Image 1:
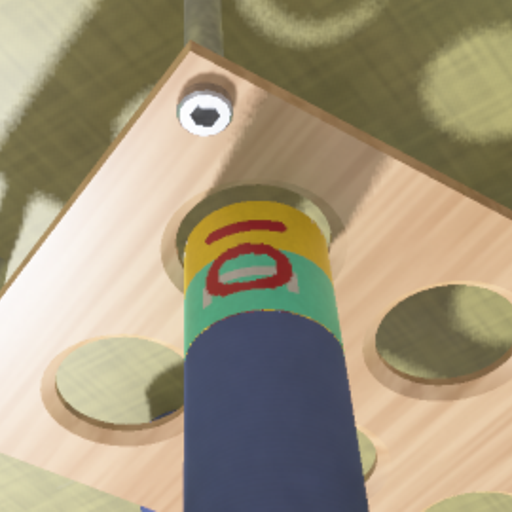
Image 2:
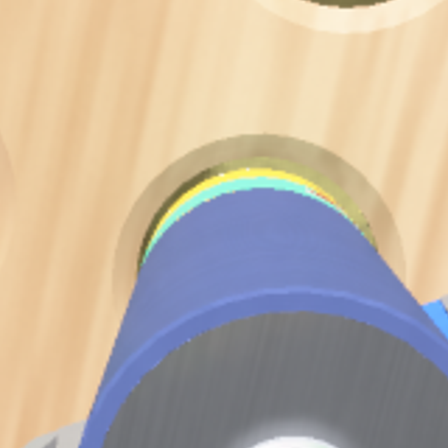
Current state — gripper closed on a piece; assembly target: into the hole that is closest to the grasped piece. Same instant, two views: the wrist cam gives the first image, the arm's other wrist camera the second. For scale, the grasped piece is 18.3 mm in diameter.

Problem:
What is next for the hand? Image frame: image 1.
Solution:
It's lined up and straight, so guide it straight in.
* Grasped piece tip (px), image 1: (255, 252)
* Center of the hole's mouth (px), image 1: (253, 250)
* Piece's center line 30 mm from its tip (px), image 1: (271, 462)
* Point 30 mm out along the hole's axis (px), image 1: (269, 459)
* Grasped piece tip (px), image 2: (254, 281)
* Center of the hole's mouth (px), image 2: (258, 282)
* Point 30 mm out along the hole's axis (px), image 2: (270, 351)
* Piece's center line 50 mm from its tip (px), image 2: (278, 424)
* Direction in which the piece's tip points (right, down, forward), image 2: [0.07, -0.23, 0.97]
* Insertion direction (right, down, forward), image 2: [0.07, -0.23, 0.97]
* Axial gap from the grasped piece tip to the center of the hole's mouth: 0.2 mm
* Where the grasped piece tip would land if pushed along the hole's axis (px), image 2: (254, 281)
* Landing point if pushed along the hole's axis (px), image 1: (255, 251)
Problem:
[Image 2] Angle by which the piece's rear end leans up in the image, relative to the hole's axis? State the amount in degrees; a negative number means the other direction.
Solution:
0
